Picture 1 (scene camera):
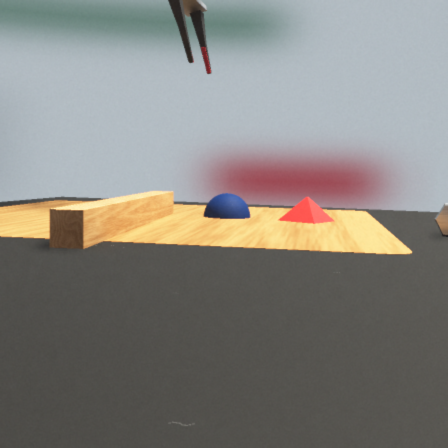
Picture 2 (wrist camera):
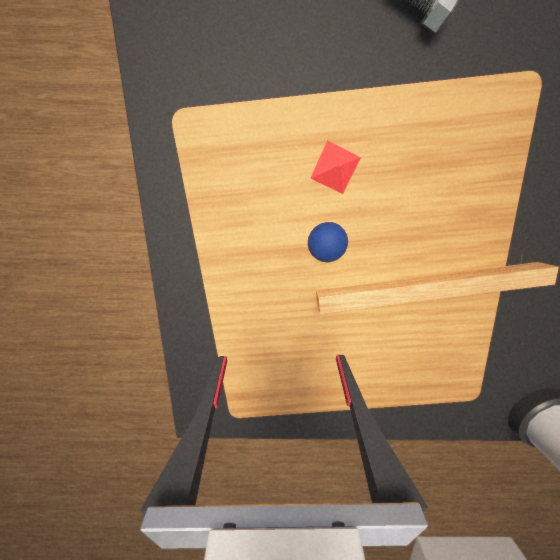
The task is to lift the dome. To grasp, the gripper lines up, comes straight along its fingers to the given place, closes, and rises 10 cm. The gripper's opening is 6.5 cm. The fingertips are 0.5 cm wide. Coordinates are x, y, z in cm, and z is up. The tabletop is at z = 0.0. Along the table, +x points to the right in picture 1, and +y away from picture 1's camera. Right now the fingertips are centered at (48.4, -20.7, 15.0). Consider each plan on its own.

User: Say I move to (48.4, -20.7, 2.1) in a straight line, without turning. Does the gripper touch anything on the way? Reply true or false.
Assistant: false

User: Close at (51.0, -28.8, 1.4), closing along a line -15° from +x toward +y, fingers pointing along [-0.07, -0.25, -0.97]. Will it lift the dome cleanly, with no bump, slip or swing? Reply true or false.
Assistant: false
